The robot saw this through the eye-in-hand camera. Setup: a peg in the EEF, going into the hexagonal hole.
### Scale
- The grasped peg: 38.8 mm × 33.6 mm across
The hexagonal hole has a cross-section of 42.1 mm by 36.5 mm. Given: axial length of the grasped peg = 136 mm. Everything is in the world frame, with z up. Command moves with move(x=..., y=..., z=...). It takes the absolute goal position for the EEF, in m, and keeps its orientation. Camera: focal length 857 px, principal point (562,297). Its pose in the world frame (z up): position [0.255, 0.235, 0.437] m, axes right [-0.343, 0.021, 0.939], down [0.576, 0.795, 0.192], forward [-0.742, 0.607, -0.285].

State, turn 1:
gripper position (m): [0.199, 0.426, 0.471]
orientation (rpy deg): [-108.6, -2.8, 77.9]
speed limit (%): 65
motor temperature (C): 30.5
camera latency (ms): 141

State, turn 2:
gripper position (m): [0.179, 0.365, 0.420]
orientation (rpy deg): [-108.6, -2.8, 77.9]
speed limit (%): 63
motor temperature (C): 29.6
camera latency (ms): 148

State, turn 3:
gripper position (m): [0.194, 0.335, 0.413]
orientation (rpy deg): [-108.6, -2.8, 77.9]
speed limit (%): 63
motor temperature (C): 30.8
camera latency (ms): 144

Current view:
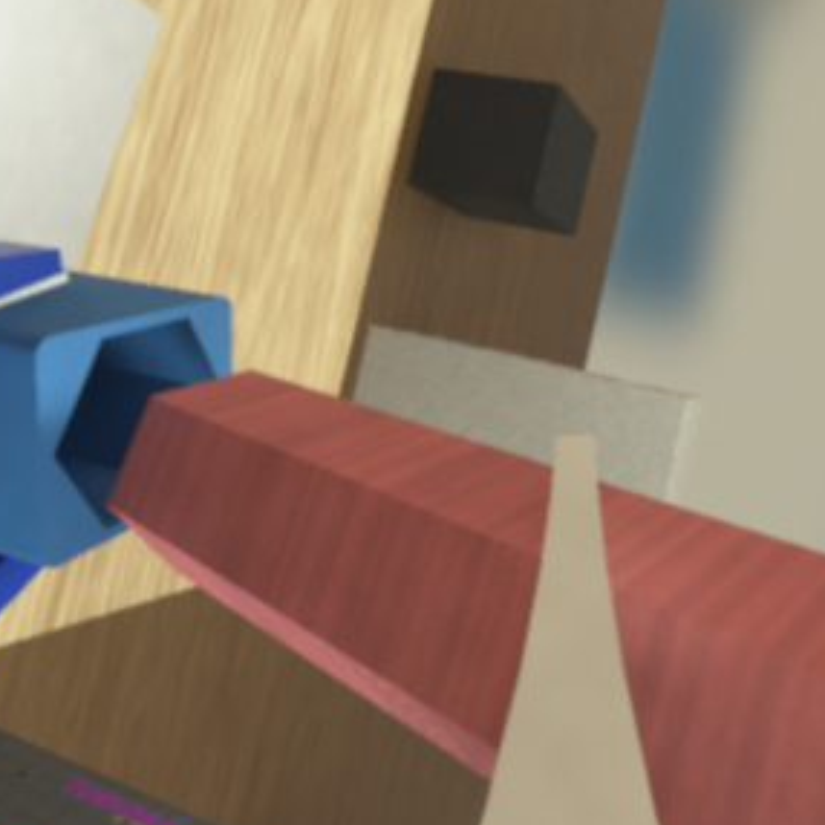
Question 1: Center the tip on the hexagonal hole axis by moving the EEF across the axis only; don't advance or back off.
move(x=0.192, y=0.329, z=0.413)
